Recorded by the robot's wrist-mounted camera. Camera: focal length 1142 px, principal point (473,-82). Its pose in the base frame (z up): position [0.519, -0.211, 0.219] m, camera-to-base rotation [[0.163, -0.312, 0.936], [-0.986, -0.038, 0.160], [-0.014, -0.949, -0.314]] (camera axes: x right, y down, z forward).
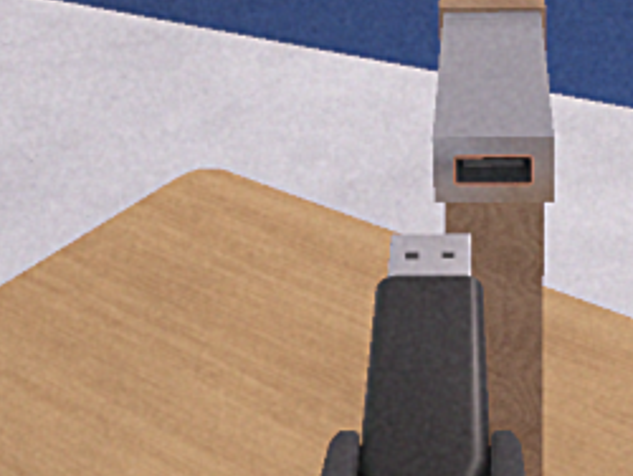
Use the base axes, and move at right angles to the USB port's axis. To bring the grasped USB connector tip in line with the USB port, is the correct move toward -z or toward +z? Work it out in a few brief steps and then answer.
Move to the right ≈ 9.4 mm, along [0.15, -0.99, -0.05]
Move away from the viewer ≈ -6.1 mm, along [-0.01, 0.05, -1.00]
z: 9.4 × -0.05 + -6.1 × -1.0 = 5.6 mm
Answer: +z
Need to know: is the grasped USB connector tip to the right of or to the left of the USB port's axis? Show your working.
Leading end at (430,245), USB port at (493,170)
Gap along the axis ≈ 12.5 mm
Pushed straight in, it lands at (434,200)
Its miss has a component of 58.0 px to the left
Scale that way ≈ 6.17 px/mm
Offset = 58.0 / 6.17 = 9.4 mm
Answer: Left
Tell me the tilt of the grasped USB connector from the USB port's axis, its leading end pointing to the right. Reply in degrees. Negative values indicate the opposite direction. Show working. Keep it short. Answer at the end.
Leading end at (430,245)
30 mm back along its center line: (427,383)
If it were straight, that would be at (419,383)
The difference has a component of 7.6 px to the right
At about 7.84 px/mm, that's 7.6 / 7.84 = 1.0 mm
Its back end leans asin(1.0 / 30) = 2° that way, so its leading end points to the left
Answer: -2
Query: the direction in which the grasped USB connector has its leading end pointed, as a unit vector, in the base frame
[0.98, 0.18, 0.00]
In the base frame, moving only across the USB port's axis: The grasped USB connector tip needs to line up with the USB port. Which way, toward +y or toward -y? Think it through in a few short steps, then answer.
Move to the right ≈ 9.4 mm, along [0.15, -0.99, -0.05]
Move away from the viewer ≈ -6.1 mm, along [-0.01, 0.05, -1.00]
y: 9.4 × -0.99 + -6.1 × 0.05 = -9.6 mm
Answer: -y
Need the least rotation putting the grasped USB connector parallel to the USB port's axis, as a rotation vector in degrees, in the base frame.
[0, 0, -2]
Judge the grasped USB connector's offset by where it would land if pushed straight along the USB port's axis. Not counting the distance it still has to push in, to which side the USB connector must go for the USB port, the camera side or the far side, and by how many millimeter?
To the camera side, 6.1 mm.
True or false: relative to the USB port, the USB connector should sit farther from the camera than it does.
False
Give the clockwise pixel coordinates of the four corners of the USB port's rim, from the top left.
(455,157), (531,157), (531,182), (456,183)
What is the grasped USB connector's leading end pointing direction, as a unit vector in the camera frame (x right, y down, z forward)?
[-0.02, -0.31, 0.95]
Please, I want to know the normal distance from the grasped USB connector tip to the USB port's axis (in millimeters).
11.2
